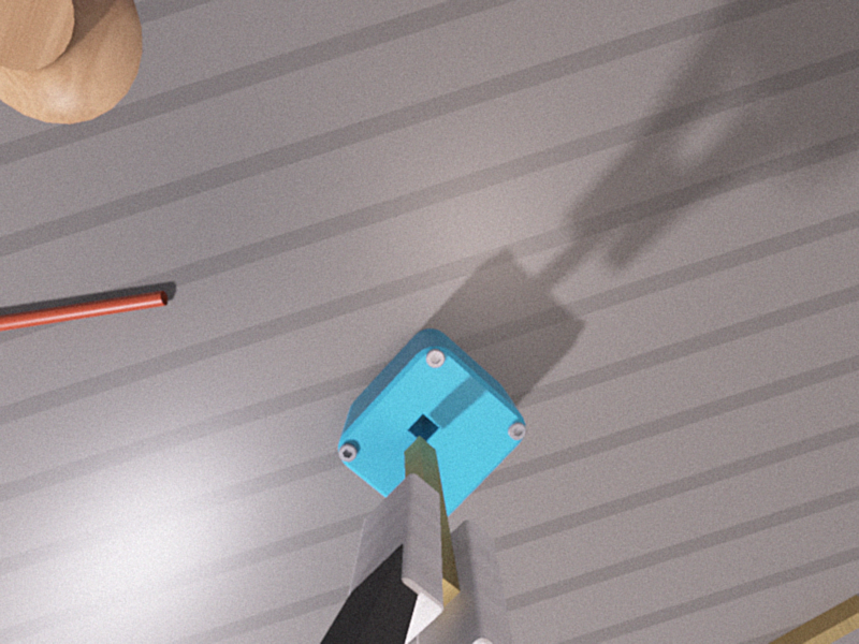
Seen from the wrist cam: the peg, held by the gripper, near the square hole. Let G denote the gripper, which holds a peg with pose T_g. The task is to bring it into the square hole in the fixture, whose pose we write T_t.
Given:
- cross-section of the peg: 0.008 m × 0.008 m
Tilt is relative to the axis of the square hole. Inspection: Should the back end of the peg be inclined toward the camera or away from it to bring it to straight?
The back end should be inclined 4° toward the camera.

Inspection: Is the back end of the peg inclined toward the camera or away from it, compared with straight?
The back end is inclined 4° away from the camera.

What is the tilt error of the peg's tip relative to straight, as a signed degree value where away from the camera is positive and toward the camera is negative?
-4°

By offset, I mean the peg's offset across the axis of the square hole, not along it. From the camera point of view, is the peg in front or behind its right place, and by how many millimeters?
Behind, 3.4 mm

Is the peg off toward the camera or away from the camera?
away from the camera

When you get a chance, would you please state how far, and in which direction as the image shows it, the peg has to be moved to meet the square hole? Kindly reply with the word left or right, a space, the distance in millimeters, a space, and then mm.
right 2.1 mm
